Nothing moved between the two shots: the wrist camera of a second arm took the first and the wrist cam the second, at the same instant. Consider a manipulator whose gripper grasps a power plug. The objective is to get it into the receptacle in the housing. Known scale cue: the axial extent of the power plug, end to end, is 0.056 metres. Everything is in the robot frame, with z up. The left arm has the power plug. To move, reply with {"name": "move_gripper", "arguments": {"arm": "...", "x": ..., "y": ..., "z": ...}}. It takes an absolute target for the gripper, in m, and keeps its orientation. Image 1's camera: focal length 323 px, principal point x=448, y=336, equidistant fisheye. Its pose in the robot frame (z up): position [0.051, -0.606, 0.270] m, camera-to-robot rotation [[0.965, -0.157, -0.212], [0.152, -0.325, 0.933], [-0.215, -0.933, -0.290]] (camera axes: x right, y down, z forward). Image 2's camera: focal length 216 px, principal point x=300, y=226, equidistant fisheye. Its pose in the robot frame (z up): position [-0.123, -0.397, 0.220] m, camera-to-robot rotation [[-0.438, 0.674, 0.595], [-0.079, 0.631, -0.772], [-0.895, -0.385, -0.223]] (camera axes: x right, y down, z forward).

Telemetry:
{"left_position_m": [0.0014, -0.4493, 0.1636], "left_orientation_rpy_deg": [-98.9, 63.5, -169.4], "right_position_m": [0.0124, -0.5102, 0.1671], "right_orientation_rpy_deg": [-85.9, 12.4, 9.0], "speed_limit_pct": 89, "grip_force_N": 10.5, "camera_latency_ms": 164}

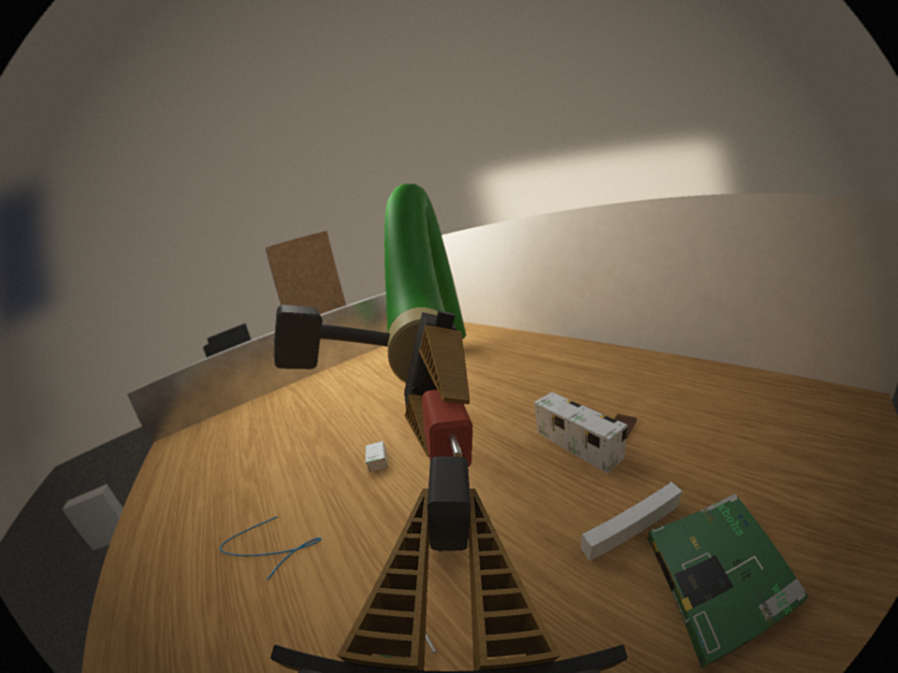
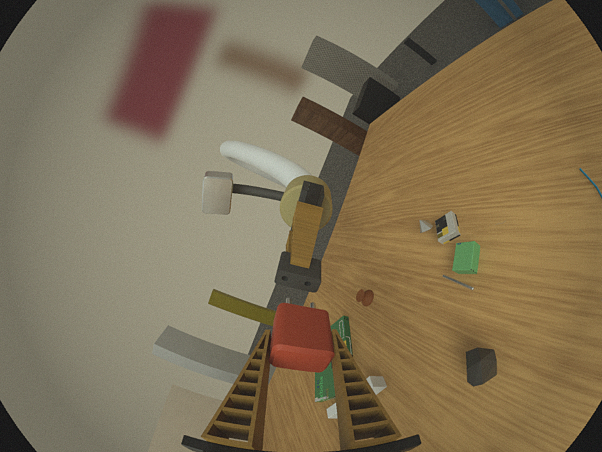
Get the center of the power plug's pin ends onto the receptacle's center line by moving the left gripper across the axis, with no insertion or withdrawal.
{"name": "move_gripper", "arguments": {"arm": "left", "x": -0.0024, "y": -0.4504, "z": 0.1711}}

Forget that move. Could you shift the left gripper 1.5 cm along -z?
{"name": "move_gripper", "arguments": {"arm": "left", "x": 0.0014, "y": -0.4493, "z": 0.1486}}

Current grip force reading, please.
10.5 N
